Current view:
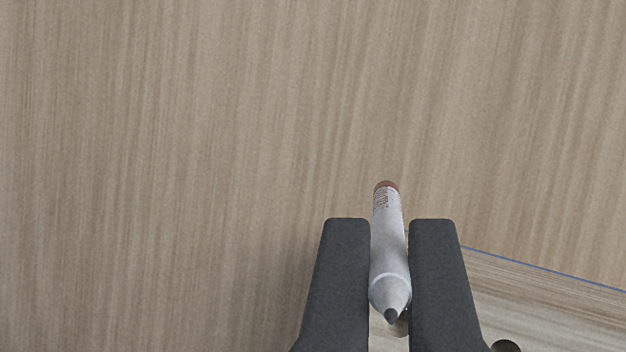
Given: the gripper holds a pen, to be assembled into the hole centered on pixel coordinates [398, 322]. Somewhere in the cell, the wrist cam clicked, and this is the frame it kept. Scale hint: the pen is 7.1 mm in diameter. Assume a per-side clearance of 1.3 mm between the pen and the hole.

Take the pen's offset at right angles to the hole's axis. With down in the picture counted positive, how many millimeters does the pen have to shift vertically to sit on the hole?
44 mm

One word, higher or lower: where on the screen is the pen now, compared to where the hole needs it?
higher

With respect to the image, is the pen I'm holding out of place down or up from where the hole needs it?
up

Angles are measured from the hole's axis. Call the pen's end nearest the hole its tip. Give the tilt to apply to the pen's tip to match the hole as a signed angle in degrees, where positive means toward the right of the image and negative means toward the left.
+13°

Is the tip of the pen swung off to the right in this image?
No.
